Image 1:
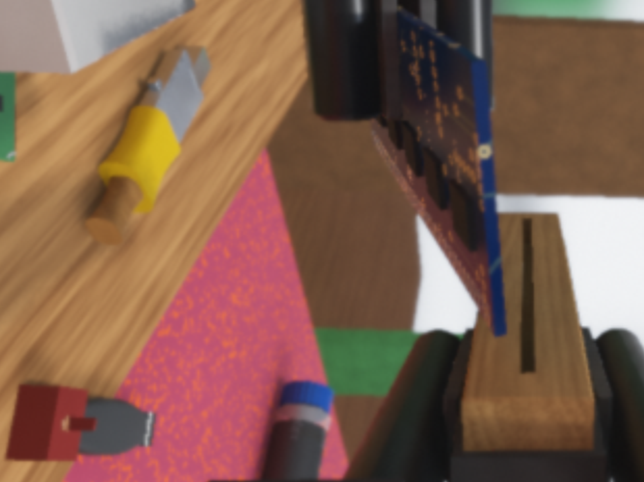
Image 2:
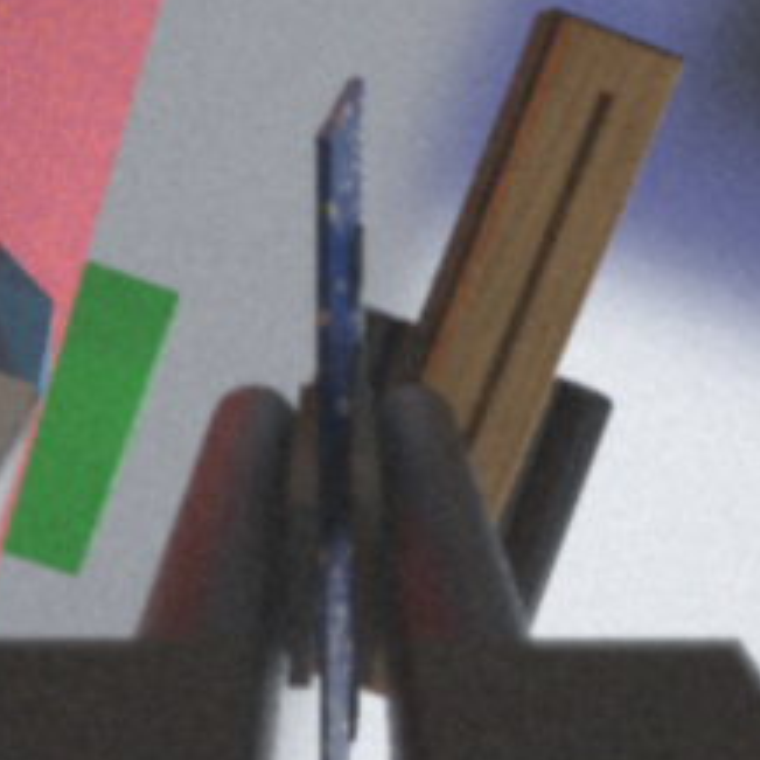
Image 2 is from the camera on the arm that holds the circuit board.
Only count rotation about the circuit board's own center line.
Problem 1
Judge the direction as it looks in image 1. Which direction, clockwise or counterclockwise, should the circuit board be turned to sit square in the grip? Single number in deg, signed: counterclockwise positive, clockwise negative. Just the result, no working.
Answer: 0
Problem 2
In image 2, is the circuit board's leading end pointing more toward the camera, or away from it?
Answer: Away
